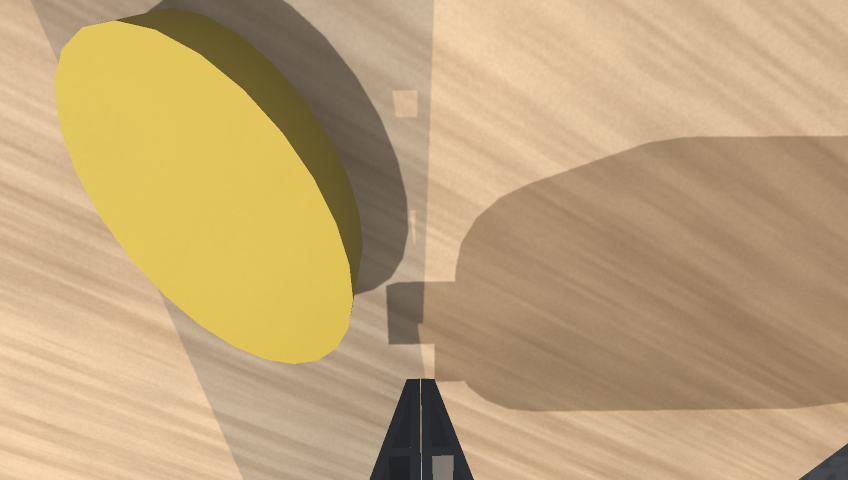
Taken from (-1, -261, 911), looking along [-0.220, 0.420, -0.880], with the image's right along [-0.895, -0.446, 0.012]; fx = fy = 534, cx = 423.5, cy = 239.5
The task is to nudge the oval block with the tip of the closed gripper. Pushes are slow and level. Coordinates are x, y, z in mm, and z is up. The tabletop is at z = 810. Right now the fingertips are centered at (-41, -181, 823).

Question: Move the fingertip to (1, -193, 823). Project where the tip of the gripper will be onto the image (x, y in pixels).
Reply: (259, 297)

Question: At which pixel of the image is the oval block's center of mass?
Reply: (236, 196)

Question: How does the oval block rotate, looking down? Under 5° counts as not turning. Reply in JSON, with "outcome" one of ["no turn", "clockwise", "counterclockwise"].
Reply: {"outcome": "clockwise"}
